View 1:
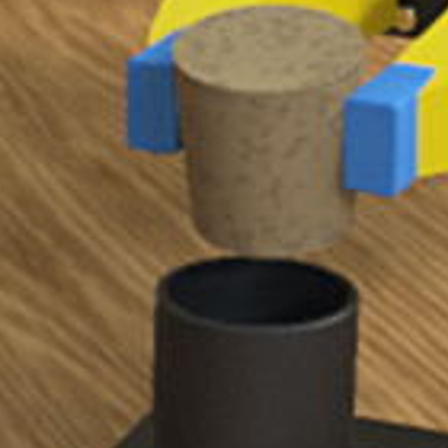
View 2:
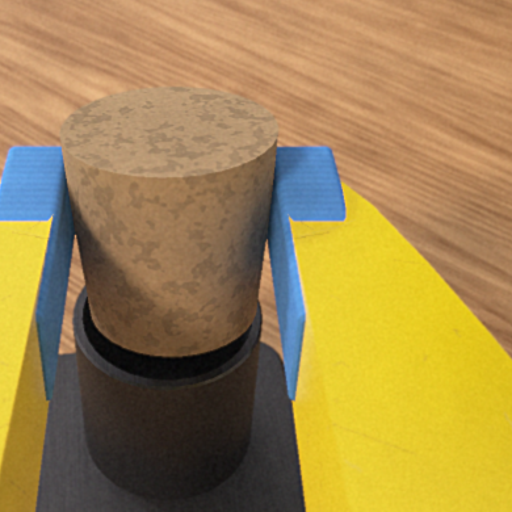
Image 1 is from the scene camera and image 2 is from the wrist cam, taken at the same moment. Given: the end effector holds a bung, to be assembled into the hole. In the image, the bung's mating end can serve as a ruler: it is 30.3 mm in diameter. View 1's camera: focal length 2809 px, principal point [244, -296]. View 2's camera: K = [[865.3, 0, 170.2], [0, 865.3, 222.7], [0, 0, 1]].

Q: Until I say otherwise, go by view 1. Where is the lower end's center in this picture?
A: [273, 215]
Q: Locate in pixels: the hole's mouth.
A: [257, 290]
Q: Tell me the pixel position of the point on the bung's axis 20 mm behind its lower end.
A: [270, 110]
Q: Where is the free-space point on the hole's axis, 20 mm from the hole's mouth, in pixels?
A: [261, 175]
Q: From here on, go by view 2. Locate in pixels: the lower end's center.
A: [173, 303]
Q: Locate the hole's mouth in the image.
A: [167, 312]
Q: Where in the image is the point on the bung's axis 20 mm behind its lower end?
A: [170, 197]
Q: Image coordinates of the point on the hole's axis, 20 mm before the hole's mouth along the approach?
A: [167, 229]
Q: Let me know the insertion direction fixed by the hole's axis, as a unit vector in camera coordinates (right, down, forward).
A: [0.00, 0.75, 0.66]
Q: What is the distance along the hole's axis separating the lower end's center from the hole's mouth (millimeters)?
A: 10.5
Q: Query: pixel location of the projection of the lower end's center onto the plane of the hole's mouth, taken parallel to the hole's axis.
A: [173, 345]
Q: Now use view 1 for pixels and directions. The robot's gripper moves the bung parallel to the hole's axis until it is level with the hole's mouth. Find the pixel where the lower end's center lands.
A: [271, 275]
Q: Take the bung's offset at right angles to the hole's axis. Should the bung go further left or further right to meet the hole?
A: left
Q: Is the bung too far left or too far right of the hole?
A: right
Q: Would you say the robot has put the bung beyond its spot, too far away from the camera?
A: Yes
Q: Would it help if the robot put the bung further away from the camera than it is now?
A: No
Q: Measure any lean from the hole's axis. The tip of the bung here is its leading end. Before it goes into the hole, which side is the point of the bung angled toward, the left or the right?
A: It's angled toward the right.
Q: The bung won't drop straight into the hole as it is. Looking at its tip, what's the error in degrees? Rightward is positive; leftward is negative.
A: +3.3°
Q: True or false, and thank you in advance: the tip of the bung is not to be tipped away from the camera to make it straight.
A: True
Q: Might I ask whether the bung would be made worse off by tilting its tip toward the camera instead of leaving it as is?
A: No
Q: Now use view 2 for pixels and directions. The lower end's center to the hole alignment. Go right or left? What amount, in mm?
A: 1.0 mm left
